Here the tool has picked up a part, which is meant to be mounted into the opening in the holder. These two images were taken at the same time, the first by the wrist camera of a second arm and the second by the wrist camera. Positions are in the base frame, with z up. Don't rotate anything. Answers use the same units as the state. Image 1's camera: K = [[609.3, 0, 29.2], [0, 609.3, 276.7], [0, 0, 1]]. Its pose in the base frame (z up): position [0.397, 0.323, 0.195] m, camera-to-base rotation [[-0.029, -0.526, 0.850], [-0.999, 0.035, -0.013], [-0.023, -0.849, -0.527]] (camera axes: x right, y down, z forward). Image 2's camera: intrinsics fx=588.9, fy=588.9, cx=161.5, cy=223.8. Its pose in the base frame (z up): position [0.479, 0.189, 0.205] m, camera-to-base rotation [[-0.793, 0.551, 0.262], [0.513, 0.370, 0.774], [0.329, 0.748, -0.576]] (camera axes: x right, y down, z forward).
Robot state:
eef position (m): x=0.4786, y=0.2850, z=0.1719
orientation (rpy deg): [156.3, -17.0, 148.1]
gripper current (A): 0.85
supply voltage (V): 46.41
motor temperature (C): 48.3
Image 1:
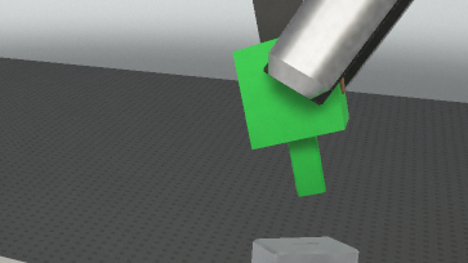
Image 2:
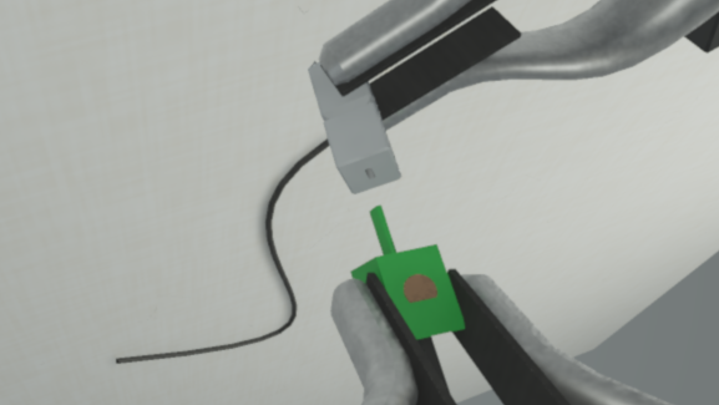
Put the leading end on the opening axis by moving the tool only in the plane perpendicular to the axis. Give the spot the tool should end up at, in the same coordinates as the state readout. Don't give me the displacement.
x=0.4778, y=0.2859, z=0.1721
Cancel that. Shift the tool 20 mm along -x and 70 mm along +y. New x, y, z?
x=0.4586, y=0.3550, z=0.1719
